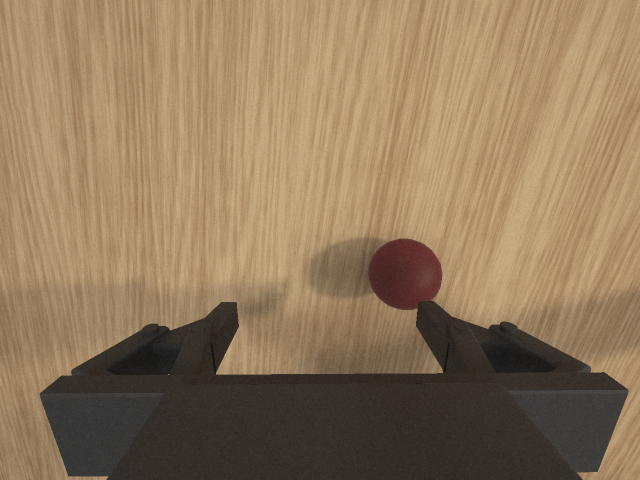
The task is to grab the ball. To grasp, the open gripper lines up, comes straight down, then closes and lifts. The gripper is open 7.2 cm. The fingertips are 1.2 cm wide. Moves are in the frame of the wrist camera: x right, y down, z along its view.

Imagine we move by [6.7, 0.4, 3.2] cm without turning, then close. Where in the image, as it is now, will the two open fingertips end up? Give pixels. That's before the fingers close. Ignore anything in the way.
[385, 305] and [523, 305]

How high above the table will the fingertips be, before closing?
2.0 cm

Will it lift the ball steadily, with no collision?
No
